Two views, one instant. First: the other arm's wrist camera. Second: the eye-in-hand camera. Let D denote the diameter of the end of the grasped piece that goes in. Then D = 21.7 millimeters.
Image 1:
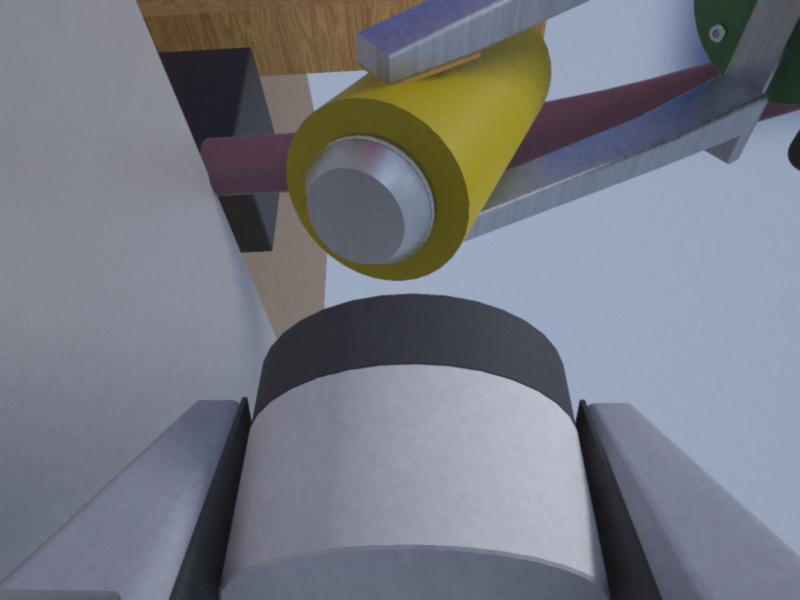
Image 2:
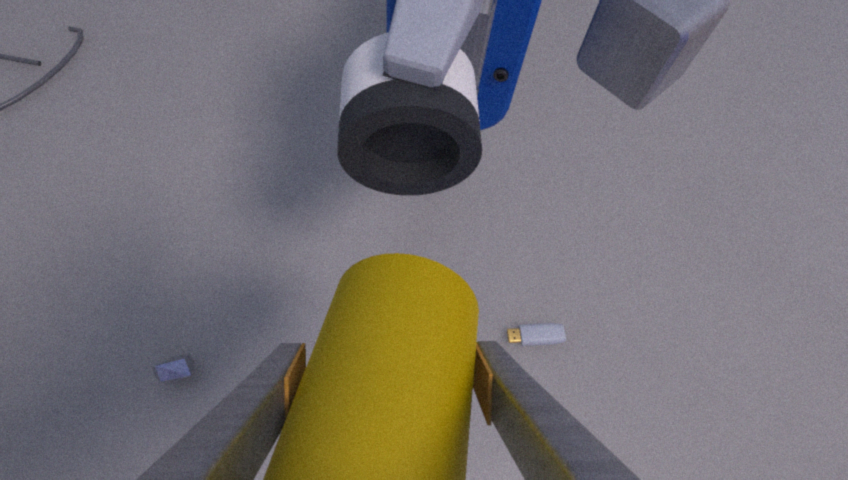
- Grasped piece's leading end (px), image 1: [354, 218]
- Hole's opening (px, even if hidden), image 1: [411, 391]
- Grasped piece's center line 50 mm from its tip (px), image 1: [453, 109]
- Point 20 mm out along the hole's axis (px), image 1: [411, 270]
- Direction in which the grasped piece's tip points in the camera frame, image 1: [-0.38, 0.57, -0.73]
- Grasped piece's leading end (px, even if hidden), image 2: [411, 284]
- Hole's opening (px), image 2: [410, 156]
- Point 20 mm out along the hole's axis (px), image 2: [411, 226]
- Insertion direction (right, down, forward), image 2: [-0.03, -0.89, 0.46]
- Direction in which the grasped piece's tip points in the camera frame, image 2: [0.14, -0.64, 0.75]
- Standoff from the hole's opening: 30.7 mm
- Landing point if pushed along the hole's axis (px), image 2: [410, 176]
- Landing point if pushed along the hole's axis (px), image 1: [339, 389]

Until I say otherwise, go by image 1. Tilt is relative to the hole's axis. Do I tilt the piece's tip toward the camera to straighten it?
No.

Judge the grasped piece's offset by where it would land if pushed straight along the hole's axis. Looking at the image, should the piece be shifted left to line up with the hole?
No

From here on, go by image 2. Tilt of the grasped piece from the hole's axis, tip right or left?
Right
